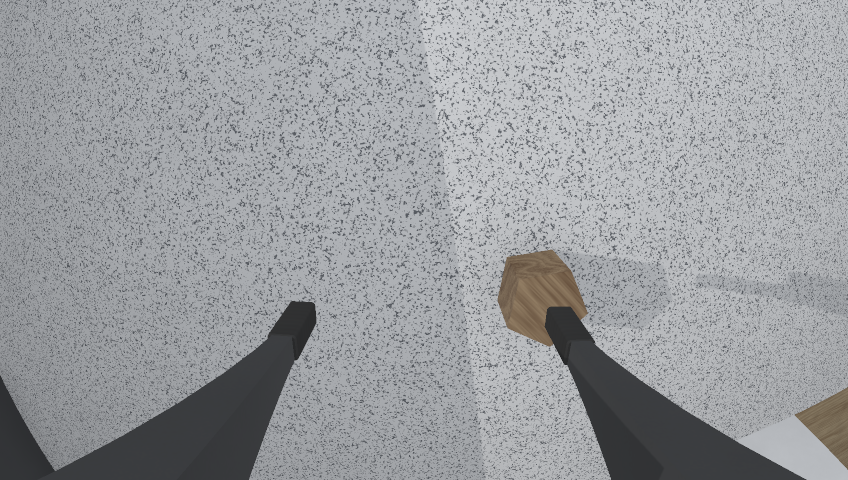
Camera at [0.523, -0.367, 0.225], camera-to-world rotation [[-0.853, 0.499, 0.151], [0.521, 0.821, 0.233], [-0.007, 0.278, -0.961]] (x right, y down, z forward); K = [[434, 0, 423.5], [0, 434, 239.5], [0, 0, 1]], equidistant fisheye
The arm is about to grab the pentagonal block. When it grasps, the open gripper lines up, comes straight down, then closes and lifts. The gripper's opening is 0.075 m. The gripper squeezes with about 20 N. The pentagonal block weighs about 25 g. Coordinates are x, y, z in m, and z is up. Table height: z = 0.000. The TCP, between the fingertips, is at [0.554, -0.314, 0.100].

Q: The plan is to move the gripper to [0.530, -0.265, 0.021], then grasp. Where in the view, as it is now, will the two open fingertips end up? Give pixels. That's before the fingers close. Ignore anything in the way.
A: [445, 297] and [583, 297]

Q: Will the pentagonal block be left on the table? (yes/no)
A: no

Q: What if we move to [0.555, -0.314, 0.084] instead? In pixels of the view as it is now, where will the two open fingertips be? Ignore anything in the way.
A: [324, 295] and [531, 299]

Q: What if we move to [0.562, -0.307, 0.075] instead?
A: [323, 307] and [516, 311]

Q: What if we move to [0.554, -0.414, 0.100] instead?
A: [154, 59] and [379, 38]

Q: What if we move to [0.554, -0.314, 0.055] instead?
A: [341, 266] and [518, 270]
